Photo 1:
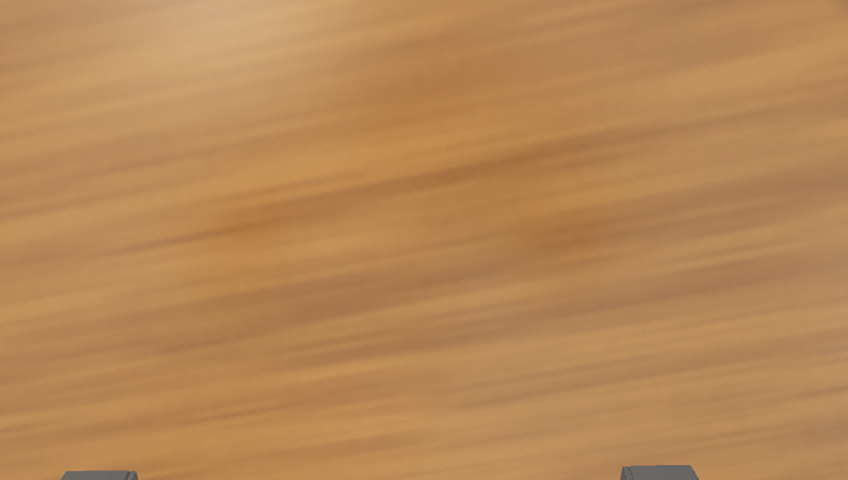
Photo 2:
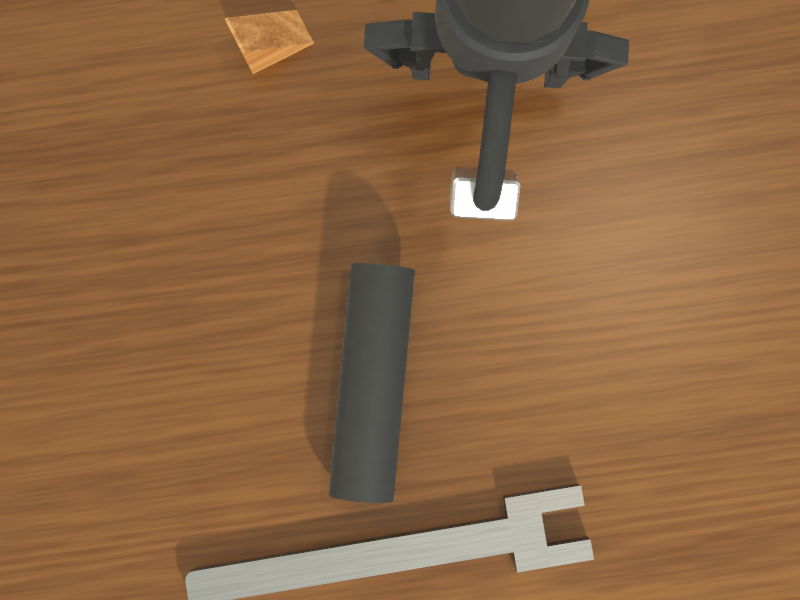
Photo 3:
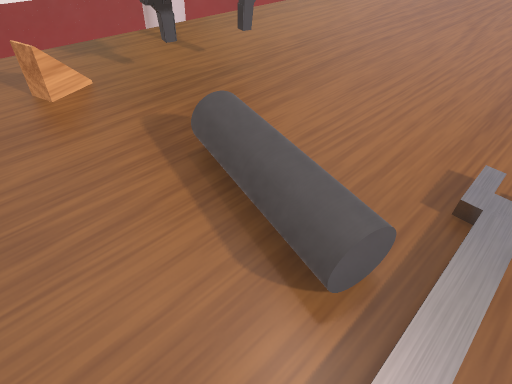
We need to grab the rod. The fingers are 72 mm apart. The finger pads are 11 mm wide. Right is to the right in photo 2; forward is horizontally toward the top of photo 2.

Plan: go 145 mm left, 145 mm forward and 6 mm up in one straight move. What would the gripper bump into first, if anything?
Nothing
